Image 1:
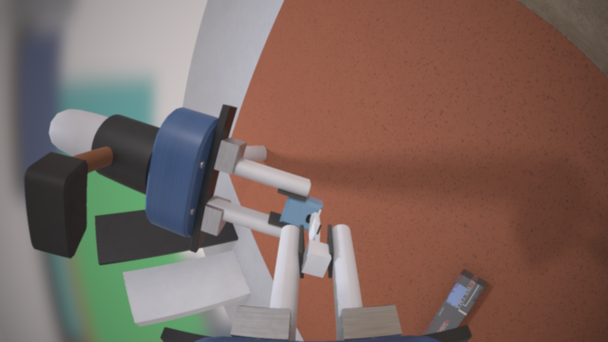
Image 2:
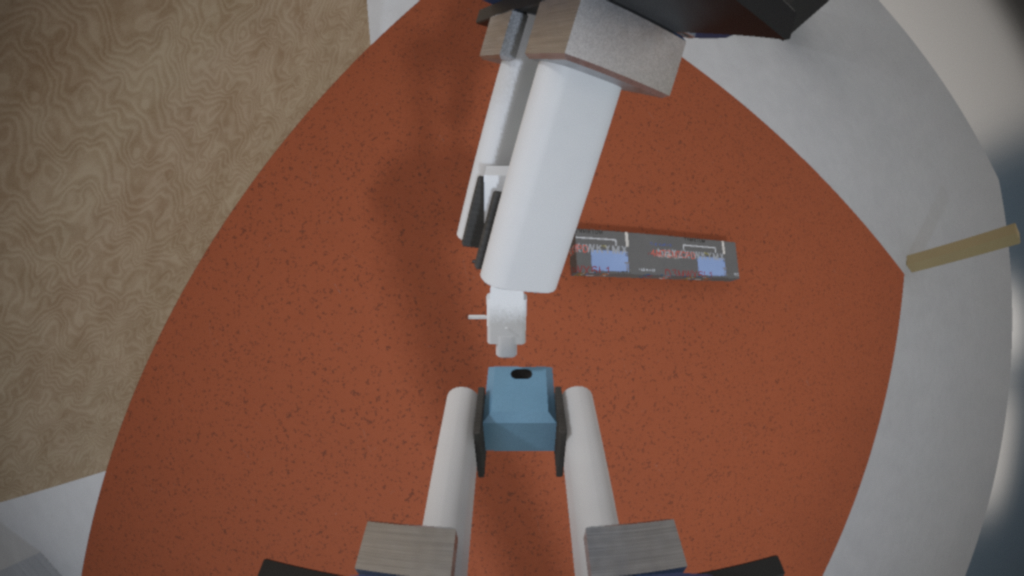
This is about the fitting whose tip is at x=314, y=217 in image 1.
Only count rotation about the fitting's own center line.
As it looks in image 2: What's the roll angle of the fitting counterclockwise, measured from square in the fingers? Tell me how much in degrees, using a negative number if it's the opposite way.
-19
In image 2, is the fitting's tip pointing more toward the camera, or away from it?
away
